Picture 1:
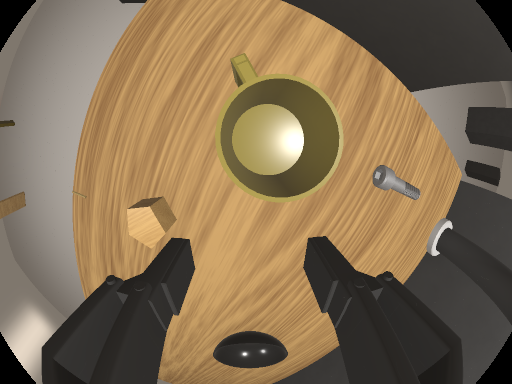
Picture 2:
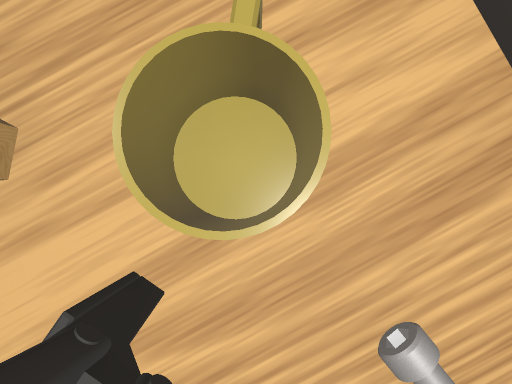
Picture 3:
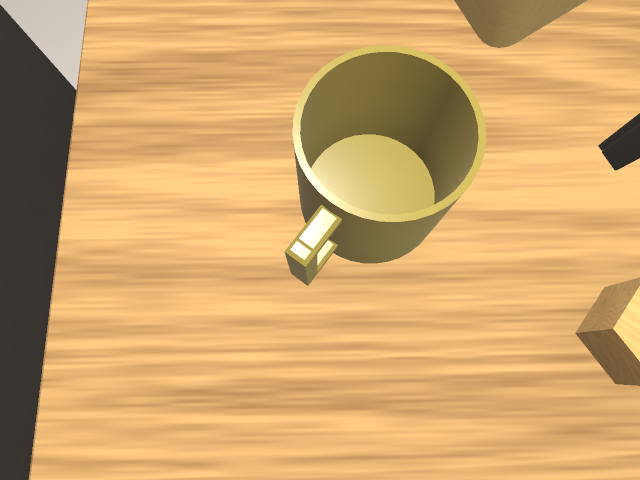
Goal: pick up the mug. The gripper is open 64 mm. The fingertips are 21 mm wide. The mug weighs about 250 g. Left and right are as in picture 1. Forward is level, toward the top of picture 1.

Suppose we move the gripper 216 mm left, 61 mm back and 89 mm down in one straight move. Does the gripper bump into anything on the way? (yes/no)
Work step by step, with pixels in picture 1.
Path of the gripper's tip: (249, 255) to (102, 241)
Height above the table: 123 mm to 33 mm
Nothing is in the way.
Answer: no

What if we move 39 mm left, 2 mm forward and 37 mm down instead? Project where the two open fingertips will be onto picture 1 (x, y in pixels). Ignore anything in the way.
(158, 222) and (238, 224)

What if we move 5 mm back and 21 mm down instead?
(201, 242) and (296, 241)

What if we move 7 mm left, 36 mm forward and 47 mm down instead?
(195, 176) and (281, 175)

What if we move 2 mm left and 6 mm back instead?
(191, 263) and (300, 262)

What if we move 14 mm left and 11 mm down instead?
(176, 243) and (277, 244)

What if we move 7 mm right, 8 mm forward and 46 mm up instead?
(176, 309) and (355, 300)

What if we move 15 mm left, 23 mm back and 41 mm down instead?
(193, 248) and (270, 248)

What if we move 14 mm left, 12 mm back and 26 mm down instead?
(186, 246) and (274, 247)
